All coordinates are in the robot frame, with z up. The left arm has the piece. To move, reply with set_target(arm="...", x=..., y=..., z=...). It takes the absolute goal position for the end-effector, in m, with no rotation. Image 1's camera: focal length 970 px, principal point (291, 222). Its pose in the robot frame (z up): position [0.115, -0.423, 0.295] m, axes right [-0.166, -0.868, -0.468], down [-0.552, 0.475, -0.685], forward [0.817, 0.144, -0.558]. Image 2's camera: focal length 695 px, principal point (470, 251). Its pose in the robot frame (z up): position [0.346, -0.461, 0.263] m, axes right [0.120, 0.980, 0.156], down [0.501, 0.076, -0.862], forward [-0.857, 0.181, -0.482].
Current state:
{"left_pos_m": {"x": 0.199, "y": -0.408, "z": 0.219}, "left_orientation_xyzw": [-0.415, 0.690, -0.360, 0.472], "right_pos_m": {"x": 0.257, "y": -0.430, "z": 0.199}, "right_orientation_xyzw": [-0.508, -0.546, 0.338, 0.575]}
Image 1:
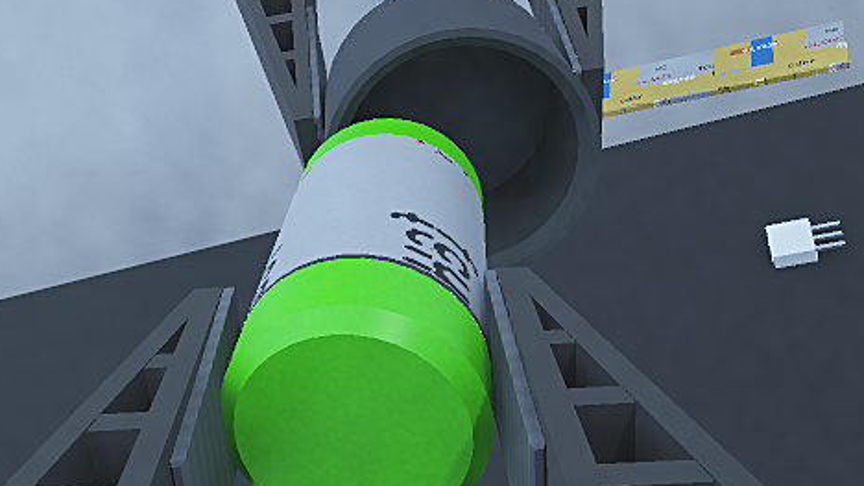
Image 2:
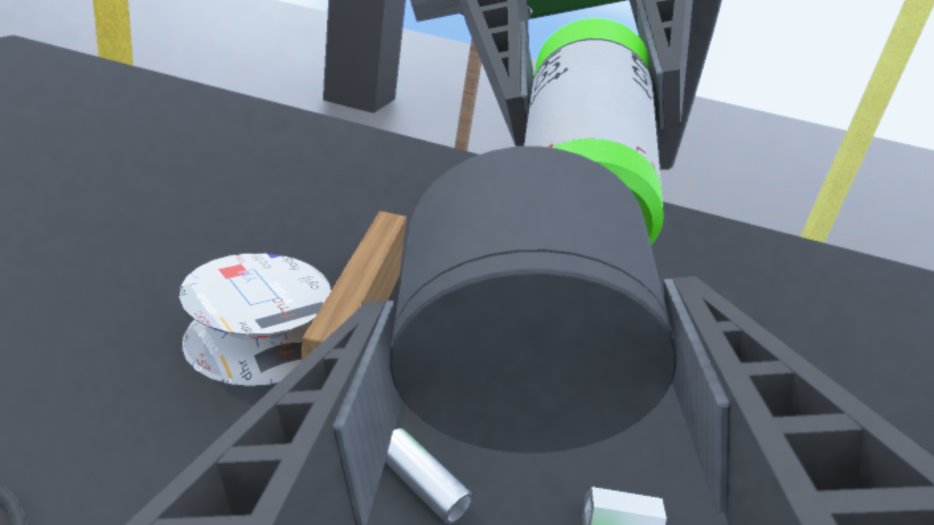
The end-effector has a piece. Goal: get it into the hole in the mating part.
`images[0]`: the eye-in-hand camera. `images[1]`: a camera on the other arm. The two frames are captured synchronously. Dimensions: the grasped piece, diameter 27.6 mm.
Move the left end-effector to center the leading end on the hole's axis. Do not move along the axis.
set_target(arm="left", x=0.197, y=-0.420, z=0.217)
